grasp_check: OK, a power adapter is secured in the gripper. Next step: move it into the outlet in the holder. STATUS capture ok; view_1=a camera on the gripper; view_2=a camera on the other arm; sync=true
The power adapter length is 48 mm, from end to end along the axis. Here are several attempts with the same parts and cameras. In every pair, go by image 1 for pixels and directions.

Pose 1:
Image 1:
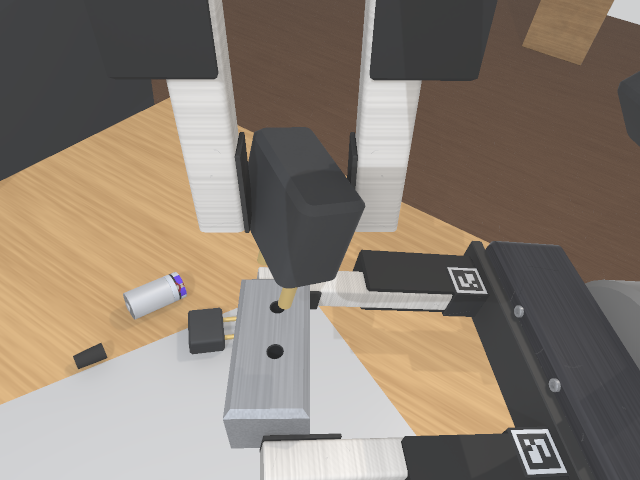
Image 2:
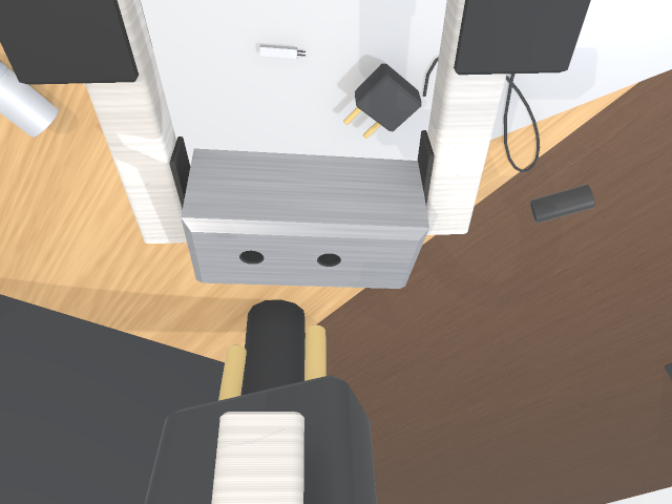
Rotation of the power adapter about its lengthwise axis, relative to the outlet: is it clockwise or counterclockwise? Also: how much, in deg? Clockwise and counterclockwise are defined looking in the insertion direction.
25° counterclockwise
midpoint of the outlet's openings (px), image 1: (276, 328)
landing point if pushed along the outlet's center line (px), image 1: (276, 321)
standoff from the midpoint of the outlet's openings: 21.7 mm

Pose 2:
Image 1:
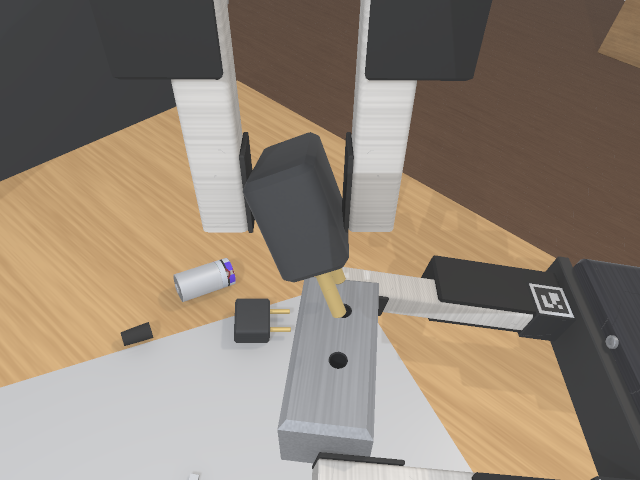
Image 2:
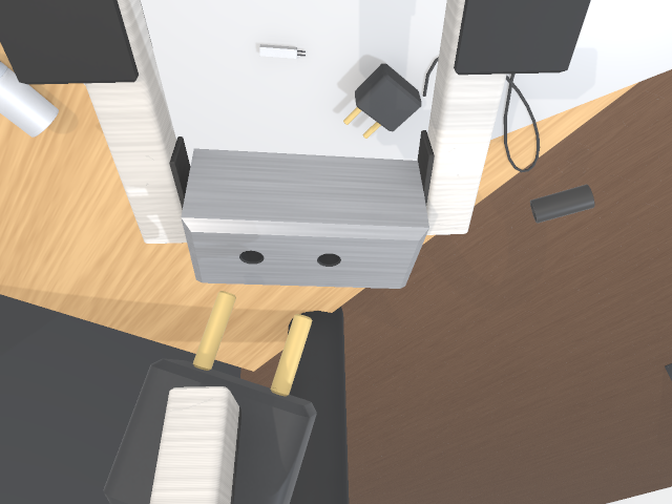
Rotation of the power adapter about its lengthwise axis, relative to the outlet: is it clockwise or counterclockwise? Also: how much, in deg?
7° counterclockwise
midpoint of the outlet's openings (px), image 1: (340, 334)
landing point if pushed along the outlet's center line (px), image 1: (338, 320)
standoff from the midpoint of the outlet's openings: 12.2 mm

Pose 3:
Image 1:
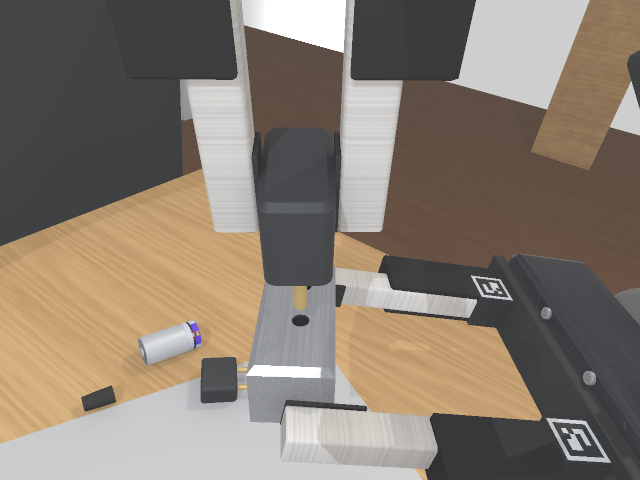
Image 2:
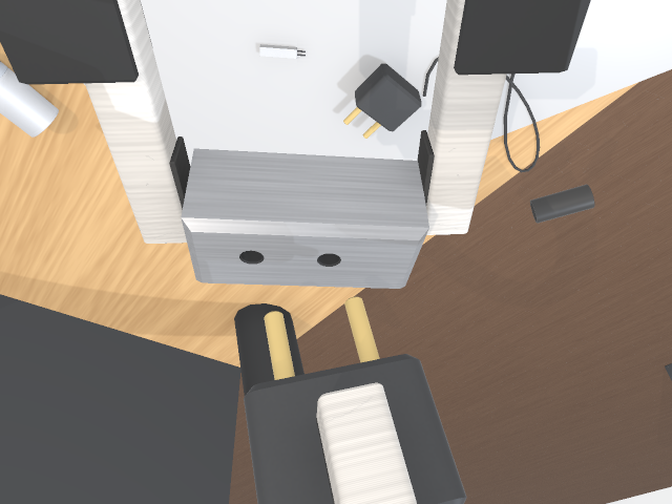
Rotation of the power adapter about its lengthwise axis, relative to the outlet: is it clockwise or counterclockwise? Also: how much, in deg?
3° counterclockwise
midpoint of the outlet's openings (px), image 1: (302, 302)
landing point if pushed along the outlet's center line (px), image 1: (300, 312)
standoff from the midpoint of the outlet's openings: 13.2 mm

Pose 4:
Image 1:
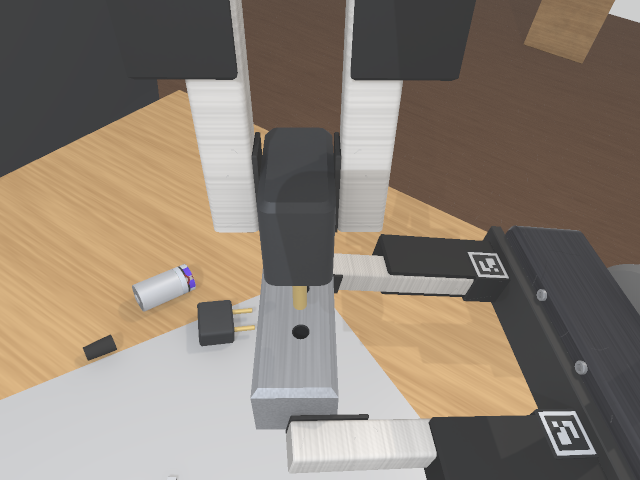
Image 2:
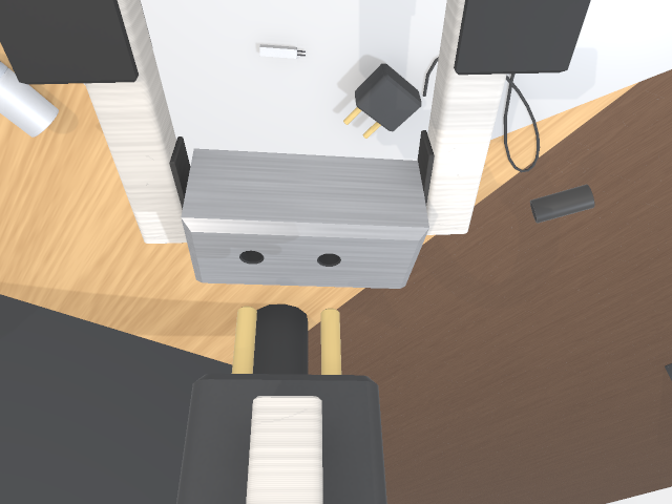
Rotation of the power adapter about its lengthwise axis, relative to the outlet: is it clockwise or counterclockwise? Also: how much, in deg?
0°
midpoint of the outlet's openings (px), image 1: (301, 309)
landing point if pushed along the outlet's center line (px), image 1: (301, 309)
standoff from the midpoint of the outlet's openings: 14.3 mm

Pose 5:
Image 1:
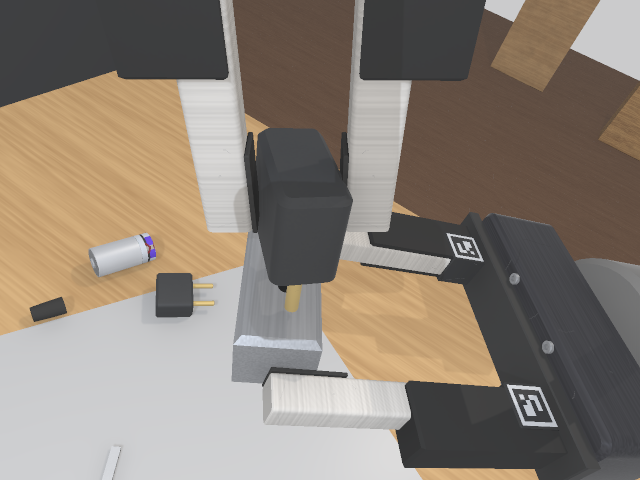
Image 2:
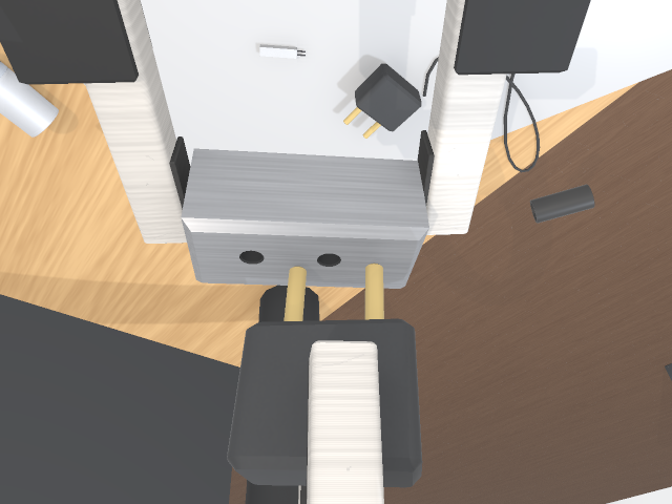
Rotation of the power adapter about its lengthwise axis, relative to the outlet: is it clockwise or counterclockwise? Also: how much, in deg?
13° counterclockwise
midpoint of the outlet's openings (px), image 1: (287, 264)
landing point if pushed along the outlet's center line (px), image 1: (284, 289)
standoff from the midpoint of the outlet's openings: 1.9 mm
